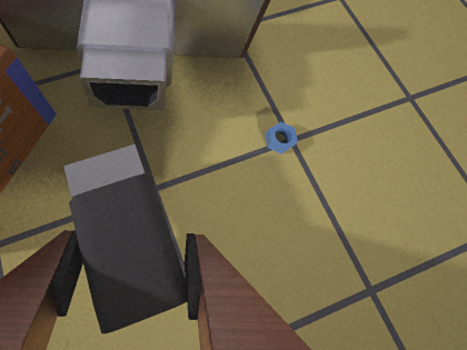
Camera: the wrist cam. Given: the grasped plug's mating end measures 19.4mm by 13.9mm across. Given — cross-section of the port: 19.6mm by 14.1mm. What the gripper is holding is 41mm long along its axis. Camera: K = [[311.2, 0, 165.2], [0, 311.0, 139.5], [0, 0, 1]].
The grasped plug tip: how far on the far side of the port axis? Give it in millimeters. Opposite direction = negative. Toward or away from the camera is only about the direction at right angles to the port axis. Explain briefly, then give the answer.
Leading end at [104, 161], port at [125, 95]
Gap along the axis ≈ 21.0 mm
Pushed straight in, it lands at [110, 96]
Its miss has a component of 2.8 px further from the camera
Scale that way ≈ 1.51 px/mm
Offset = 2.8 / 1.51 = 1.9 mm
So: 1.9

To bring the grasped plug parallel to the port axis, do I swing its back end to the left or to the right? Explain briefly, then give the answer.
Leading end at [104, 161]
30 mm back along its center line: [134, 268]
If it were straight, that would be at [92, 275]
The difference has a component of 41.3 px to the right
At about 3.95 px/mm, that's 41.3 / 3.95 = 10.5 mm
Its back end leans asin(10.5 / 30) = 20° that way, so its leading end points to the left
So: Left

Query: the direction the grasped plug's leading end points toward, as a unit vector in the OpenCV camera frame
[-0.32, -0.90, 0.31]

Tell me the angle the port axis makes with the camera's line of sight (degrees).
62
